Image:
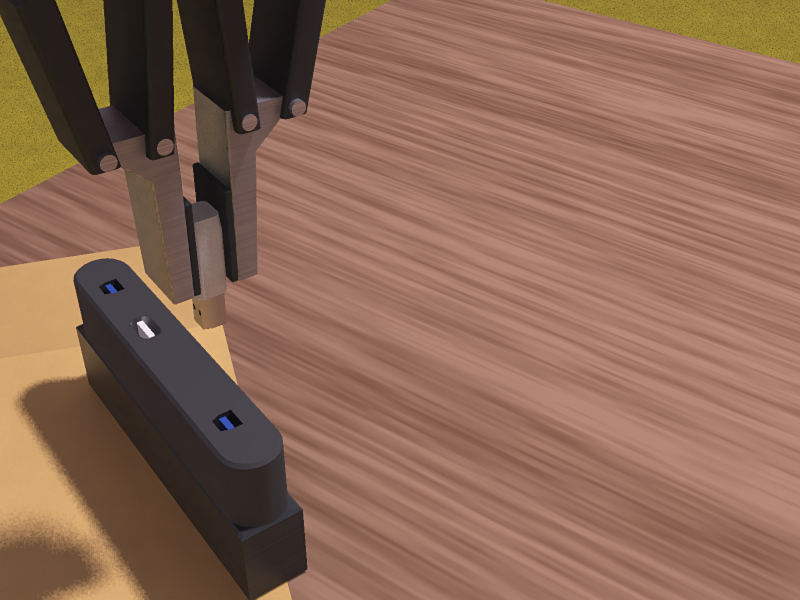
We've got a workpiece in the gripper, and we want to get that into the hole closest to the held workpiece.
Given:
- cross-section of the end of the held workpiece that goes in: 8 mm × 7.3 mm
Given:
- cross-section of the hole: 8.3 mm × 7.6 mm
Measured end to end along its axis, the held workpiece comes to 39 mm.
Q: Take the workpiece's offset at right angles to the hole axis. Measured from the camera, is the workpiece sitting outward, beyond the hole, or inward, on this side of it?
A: Outward
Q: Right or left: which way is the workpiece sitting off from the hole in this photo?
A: left
